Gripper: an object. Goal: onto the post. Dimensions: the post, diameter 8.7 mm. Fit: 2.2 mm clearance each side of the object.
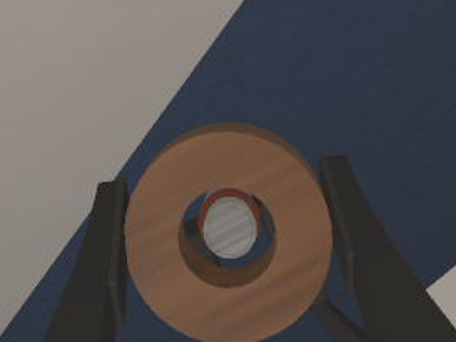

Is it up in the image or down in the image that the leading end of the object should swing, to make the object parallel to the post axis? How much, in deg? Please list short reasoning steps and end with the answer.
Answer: Leading end at (229, 220)
10 mm back along its center line: (225, 247)
If it were straight, that would be at (230, 228)
The difference has a component of 19.4 px down in the image
At about 8.42 px/mm, that's 19.4 / 8.42 = 2.3 mm
Its tail end leans asin(2.3 / 10) = 13° that way, so its leading end points up in the image
=> 13° down
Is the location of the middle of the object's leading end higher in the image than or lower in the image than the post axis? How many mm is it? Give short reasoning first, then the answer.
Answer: Leading end at (229, 220), post at (230, 230)
Gap along the axis ≈ 15.6 mm
Pushed straight on, it lands at (229, 212)
Its miss has a component of 18.2 px up in the image
Scale that way ≈ 6.6 px/mm
Offset = 18.2 / 6.6 = 2.8 mm
=> 2.8 mm higher
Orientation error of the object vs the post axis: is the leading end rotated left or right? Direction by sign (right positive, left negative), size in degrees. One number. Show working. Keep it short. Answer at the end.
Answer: Leading end at (229, 220)
10 mm back along its center line: (225, 247)
If it were straight, that would be at (230, 228)
The difference has a component of 4.5 px left
At about 7.83 px/mm, that's 4.5 / 7.83 = 0.6 mm
Its tail end leans asin(0.6 / 10) = 3° that way, so its leading end points right
=> +3
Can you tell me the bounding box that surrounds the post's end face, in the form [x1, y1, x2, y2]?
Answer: [208, 207, 251, 253]
